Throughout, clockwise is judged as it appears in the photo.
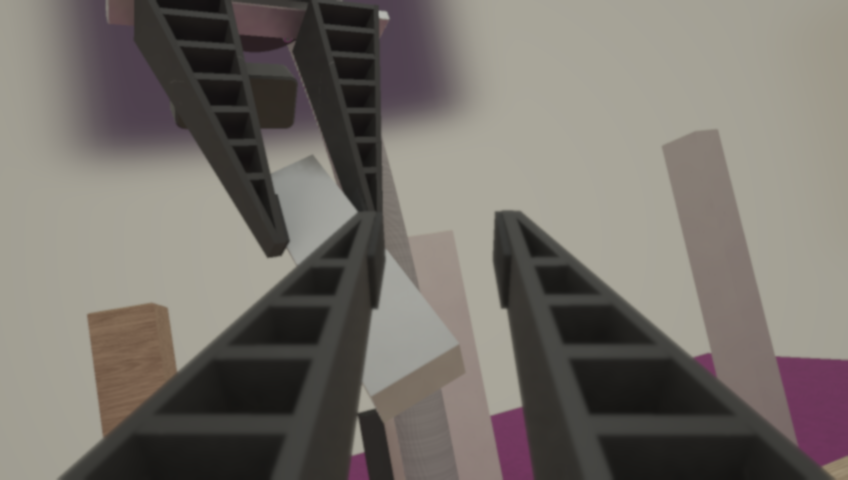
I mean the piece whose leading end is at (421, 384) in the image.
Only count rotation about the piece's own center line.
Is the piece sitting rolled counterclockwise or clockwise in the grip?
counterclockwise
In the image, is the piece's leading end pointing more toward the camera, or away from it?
toward
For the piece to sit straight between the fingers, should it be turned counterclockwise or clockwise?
clockwise
